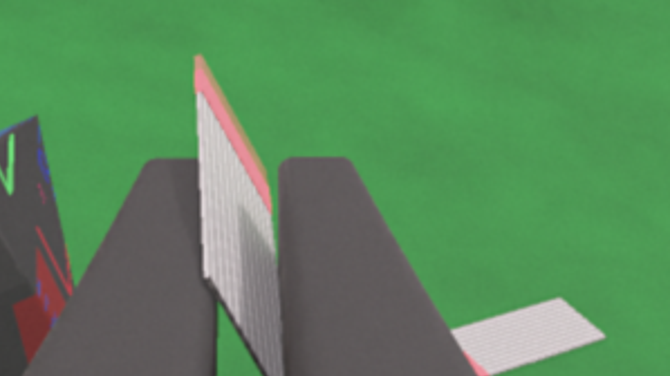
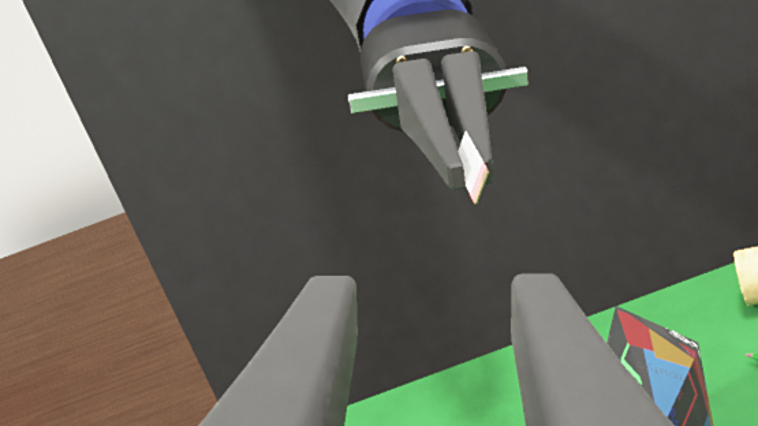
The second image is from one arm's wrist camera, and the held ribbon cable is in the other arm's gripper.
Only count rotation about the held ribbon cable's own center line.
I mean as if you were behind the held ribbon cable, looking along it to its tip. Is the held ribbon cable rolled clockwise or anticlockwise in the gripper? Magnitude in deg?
anticlockwise, 27 degrees
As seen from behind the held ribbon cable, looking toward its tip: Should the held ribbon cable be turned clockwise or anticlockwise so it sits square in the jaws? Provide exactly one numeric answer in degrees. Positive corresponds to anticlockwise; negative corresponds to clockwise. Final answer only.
-27
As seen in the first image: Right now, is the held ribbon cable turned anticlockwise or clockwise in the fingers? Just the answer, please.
anticlockwise
